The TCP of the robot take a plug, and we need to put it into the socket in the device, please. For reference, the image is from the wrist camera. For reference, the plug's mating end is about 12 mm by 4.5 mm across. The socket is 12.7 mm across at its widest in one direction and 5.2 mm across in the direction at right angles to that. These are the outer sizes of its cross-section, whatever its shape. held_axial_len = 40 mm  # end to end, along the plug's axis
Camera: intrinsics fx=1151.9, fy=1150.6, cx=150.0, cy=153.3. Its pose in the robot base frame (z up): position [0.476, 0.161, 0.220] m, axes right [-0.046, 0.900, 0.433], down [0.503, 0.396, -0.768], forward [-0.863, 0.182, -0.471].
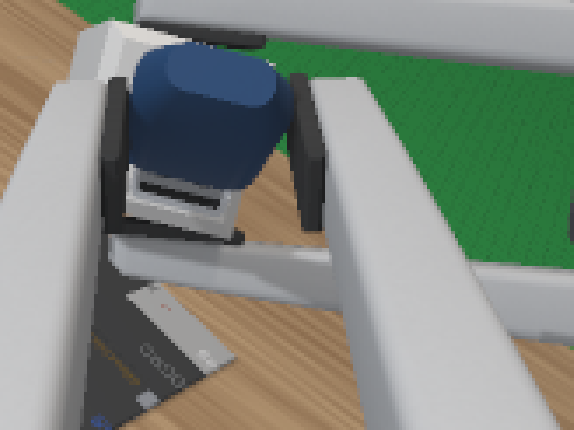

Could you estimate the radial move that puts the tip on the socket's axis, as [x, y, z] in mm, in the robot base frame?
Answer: [0.4, 2.4, -0.8]
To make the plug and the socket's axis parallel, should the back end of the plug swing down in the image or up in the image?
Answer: Down
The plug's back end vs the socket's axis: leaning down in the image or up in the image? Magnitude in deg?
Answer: Up, 20°
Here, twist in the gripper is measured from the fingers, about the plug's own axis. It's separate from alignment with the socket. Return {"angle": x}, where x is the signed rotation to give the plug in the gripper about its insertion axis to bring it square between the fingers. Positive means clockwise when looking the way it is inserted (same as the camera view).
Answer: {"angle": -13}
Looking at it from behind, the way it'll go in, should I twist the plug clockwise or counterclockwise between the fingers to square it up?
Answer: counterclockwise
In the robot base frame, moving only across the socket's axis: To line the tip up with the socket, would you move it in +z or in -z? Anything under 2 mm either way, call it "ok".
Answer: ok
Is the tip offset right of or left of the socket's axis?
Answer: Left
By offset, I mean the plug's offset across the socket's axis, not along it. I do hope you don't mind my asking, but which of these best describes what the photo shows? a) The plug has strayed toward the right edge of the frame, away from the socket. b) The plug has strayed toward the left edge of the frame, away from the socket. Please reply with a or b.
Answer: b
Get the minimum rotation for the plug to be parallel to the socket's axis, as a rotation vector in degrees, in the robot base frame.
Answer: [-6, 16, 11]
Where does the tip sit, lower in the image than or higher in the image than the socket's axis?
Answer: Higher
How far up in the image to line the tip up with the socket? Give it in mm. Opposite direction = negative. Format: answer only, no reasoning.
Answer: -1.8
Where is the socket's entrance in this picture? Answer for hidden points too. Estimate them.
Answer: (182, 183)
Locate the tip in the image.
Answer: (181, 175)
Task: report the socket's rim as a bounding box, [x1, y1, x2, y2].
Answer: [136, 155, 227, 210]
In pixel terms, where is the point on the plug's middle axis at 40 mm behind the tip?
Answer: (221, 75)
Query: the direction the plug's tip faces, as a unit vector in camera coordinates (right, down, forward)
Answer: [-0.08, 0.29, 0.95]
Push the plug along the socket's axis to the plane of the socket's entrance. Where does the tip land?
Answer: (170, 171)
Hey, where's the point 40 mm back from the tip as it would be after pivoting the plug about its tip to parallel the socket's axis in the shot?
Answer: (256, 204)
